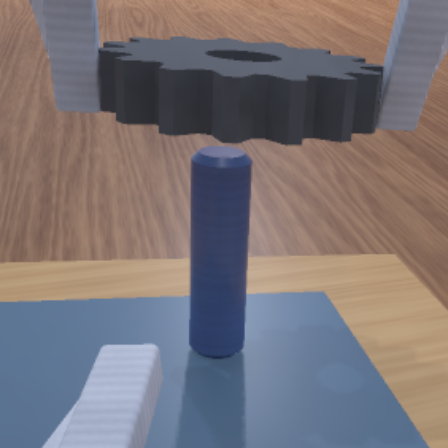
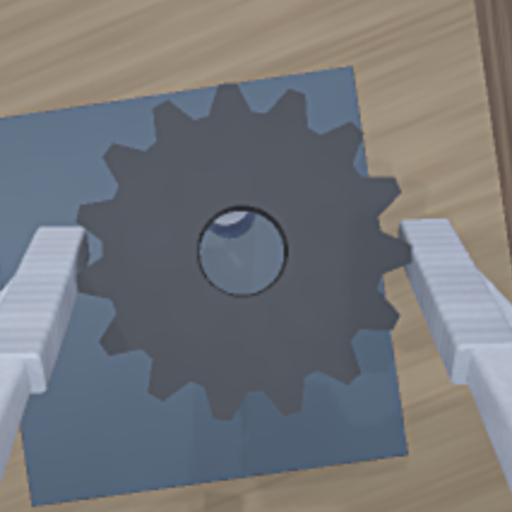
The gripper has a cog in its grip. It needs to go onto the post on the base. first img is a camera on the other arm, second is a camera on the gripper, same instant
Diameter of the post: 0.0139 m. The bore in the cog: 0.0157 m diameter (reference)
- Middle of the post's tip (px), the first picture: (222, 151)
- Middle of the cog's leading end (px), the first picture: (240, 113)
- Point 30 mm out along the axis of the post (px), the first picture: (225, 8)
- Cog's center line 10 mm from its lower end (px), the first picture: (243, 63)
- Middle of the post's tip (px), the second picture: (225, 198)
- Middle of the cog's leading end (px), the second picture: (241, 252)
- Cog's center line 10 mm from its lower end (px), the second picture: (242, 251)
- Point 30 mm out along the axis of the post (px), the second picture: (220, 184)
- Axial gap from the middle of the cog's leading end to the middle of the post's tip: 11.0 mm
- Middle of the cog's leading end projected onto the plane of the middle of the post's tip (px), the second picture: (242, 253)
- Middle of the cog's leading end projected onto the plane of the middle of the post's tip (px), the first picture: (239, 165)
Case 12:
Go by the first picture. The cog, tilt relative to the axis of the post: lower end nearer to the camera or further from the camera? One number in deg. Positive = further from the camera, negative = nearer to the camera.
-1
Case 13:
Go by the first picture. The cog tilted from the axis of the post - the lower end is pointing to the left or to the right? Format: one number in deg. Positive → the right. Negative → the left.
-1
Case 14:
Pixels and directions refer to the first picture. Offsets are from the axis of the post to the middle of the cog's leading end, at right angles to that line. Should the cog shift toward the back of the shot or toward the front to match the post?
Toward the back
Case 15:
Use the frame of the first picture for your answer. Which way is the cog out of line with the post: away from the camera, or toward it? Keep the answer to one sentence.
It is out of line toward the camera.
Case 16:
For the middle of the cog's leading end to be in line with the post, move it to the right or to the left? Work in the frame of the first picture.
Left
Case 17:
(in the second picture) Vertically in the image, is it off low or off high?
Low
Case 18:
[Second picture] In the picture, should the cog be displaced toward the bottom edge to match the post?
No
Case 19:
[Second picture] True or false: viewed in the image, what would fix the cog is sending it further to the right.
False
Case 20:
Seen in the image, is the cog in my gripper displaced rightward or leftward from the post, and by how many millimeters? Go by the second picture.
Rightward, 3.4 mm
